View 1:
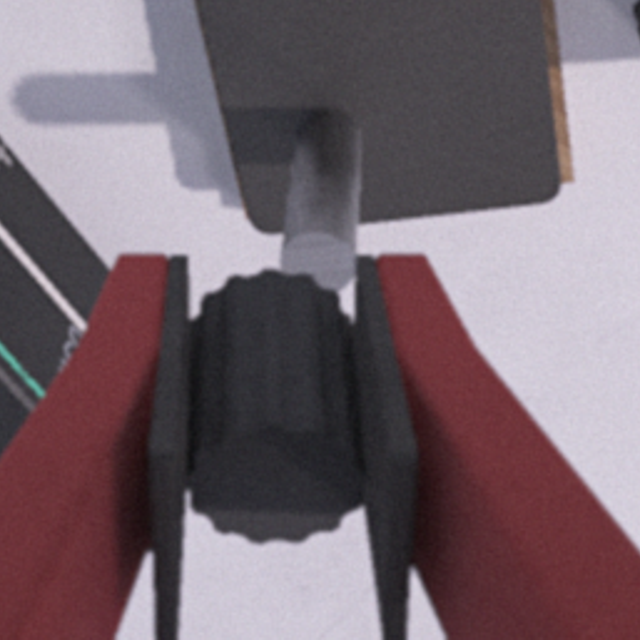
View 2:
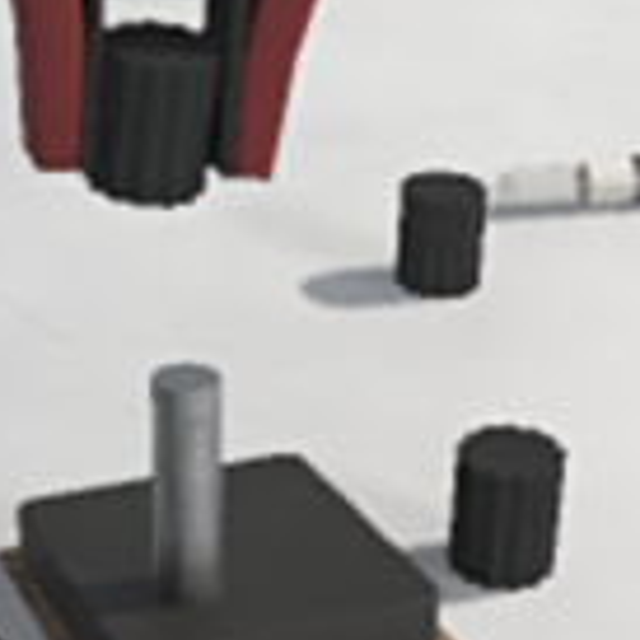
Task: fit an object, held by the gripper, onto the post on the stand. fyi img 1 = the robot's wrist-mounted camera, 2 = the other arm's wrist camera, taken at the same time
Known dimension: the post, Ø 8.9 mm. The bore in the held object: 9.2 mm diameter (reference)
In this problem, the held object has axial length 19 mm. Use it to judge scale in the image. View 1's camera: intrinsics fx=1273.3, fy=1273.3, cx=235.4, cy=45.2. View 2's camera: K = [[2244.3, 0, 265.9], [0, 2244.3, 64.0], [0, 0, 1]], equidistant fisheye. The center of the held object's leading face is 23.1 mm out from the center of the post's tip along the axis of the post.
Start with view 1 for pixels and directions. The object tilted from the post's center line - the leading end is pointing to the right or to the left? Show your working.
Leading end at [270, 327]
10 mm back along its center line: [273, 408]
If it were straight, that would be at [261, 397]
The difference has a component of 12.8 px to the right
At about 11.13 px/mm, that's 12.8 / 11.13 = 1.2 mm
Its rear end leans asin(1.2 / 10) = 7° that way, so its leading end points to the left
So: Left
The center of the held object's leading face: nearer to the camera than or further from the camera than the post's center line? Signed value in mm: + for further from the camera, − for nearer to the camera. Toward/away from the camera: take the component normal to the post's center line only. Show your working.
View 1: leading end at [270, 327], post at [317, 264]
View 2: leading end at [143, 181], post at [186, 377]
Let g be the gap along the axis, d the offset away from view 1's camera, and s the offset to the right in view 1
s ≈ -4.2 mm
In view 1 it looks 6.4 mm out along the axis: 0.58 g + 0.82 d + 0.02 s = 6.4
In view 2 it looks 24.3 mm out along the axis: 0.91 g - 0.4 d + 0.04 s = 24.3
Solving: g = 23.2 mm, d = -8.5 mm
So: -8.5
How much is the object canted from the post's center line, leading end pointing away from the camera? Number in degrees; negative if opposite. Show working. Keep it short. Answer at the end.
Leading end at [270, 327]
10 mm back along its center line: [273, 408]
If it were straight, that would be at [261, 397]
The difference has a component of 10.1 px further from the camera
At about 8.66 px/mm, that's 10.1 / 8.66 = 1.2 mm
Its rear end leans asin(1.2 / 10) = 7° that way, so its leading end points nearer to the camera
So: -7
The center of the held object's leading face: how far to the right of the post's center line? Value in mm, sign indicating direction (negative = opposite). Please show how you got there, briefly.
Leading end at [270, 327], post at [317, 264]
Gap along the axis ≈ 23.1 mm
Pushed straight on, it lands at [287, 199]
Its miss has a component of 36.6 px to the left
Scale that way ≈ 8.76 px/mm
Offset = 36.6 / 8.76 = 4.2 mm
So: -4.2
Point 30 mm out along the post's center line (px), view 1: [301, 449]
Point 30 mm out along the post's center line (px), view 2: [183, 148]
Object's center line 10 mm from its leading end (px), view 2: [152, 108]
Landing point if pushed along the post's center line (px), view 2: [146, 352]
